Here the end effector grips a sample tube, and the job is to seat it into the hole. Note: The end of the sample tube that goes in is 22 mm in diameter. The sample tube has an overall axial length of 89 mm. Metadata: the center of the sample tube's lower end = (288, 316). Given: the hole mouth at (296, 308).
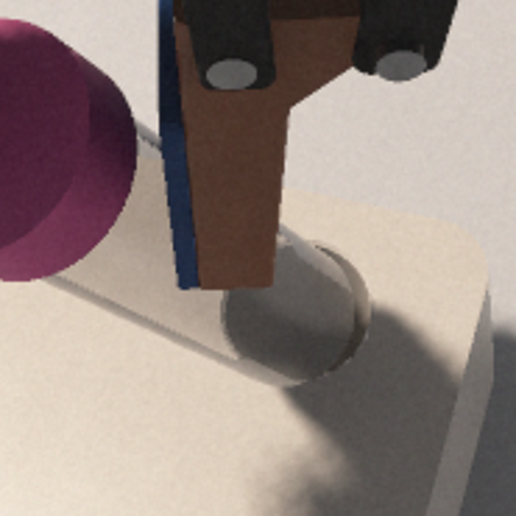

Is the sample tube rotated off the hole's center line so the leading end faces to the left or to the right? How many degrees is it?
Right, 16°
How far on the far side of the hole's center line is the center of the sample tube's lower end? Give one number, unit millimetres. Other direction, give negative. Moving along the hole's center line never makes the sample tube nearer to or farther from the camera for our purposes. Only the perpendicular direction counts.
-7.3
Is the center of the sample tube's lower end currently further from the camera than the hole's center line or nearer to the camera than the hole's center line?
Nearer
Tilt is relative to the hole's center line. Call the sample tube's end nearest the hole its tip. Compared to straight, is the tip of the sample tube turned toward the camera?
No
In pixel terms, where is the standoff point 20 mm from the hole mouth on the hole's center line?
(280, 256)
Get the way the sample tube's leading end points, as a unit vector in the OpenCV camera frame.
[0.42, 0.31, 0.86]
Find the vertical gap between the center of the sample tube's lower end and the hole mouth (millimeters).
14.3 mm
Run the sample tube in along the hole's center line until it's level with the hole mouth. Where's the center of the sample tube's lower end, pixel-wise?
(300, 351)
